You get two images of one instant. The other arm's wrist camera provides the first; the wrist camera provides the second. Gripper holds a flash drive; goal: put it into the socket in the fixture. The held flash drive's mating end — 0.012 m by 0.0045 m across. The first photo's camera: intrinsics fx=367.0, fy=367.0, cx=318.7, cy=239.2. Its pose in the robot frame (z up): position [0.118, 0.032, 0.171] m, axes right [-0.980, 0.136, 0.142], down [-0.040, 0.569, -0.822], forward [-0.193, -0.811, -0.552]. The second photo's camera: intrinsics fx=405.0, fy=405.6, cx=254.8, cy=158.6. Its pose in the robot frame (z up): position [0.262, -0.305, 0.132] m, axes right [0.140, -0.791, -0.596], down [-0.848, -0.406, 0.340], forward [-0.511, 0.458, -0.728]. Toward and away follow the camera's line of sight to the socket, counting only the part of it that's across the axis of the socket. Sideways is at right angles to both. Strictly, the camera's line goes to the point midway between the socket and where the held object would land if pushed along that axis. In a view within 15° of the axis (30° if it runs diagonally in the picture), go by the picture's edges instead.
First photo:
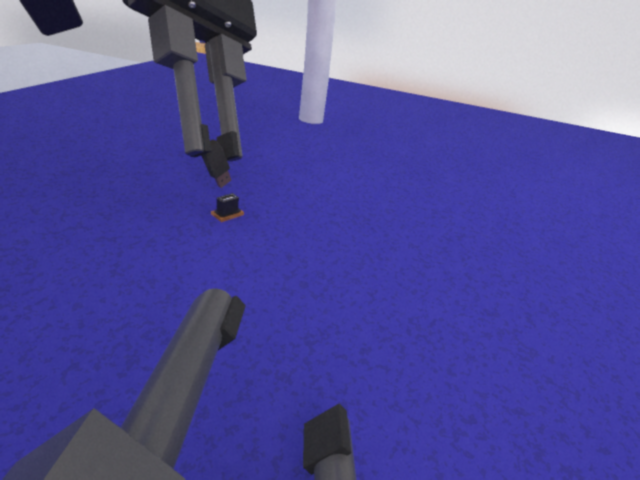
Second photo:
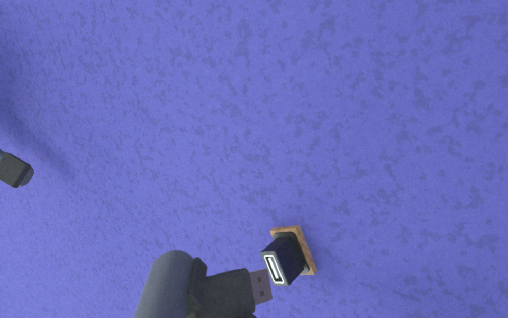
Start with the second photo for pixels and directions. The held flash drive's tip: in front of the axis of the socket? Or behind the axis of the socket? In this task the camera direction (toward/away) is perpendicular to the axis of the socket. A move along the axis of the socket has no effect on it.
In front
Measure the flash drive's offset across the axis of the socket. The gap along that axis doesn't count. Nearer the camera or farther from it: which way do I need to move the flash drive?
Farther from it.
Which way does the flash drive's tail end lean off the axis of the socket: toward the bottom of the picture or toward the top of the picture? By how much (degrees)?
Up, 18.4 deg
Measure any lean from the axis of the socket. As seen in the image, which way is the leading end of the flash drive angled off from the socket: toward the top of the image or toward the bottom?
bottom
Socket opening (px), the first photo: x=227, y=197
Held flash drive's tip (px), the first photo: x=224, y=183
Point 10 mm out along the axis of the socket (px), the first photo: x=227, y=186
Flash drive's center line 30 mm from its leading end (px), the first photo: x=212, y=153
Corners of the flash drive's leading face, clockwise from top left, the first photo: x=217, y=186, x=228, y=178, x=231, y=180, x=221, y=188
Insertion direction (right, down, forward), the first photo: [-0.14, 0.82, 0.55]
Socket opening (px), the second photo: x=273, y=269
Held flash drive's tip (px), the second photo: x=266, y=284
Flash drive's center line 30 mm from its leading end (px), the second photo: x=208, y=301
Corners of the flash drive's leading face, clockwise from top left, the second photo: x=259, y=269, x=267, y=268, x=273, y=299, x=265, y=299
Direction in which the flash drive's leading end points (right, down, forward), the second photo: [0.69, 0.02, 0.72]
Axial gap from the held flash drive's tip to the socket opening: 0.0110 m
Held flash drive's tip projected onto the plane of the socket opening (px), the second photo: x=281, y=269
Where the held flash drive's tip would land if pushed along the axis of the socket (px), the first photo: x=224, y=195
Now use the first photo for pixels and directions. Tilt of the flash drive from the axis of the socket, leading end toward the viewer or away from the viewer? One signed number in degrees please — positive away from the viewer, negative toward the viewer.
12.3
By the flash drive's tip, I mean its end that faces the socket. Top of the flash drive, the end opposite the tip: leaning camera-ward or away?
Camera-ward
